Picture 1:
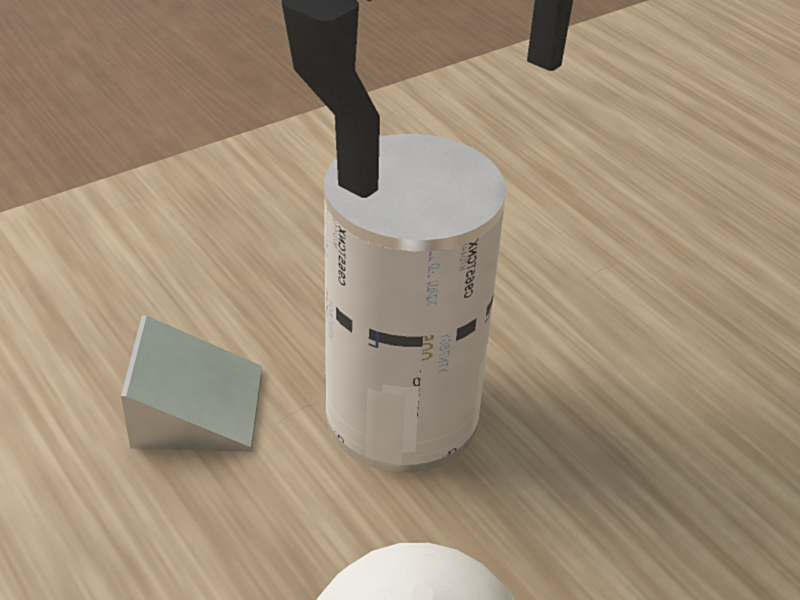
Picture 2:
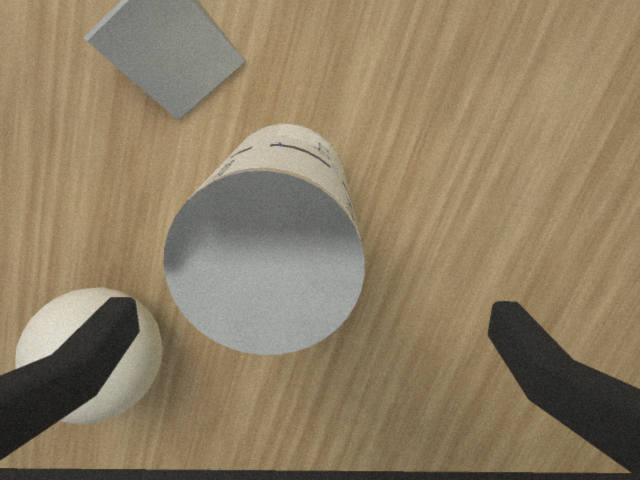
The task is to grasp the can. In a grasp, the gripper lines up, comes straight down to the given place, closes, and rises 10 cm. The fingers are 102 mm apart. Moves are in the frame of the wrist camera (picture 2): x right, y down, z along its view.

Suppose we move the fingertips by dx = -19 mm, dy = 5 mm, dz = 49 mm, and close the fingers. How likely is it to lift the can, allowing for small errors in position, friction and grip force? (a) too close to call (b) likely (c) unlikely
c

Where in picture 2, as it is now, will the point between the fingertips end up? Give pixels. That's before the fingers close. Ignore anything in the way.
[267, 310]

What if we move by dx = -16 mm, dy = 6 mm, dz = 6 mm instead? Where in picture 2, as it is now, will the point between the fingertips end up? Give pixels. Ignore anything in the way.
[260, 335]

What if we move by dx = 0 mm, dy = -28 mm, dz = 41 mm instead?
[315, 225]

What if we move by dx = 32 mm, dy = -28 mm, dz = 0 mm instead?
[424, 221]

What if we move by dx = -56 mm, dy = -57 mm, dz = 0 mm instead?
[120, 122]

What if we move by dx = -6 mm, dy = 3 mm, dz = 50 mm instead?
[301, 305]

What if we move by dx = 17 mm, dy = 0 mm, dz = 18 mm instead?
[365, 309]
